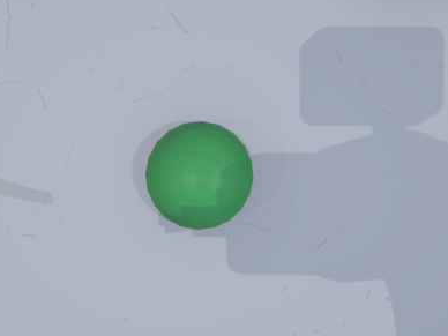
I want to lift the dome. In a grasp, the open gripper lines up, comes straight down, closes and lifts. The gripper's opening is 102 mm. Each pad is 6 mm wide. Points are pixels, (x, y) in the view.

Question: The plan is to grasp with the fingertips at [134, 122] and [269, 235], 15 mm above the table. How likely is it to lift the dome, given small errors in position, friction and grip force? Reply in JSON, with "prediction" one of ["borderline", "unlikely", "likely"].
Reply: {"prediction": "borderline"}
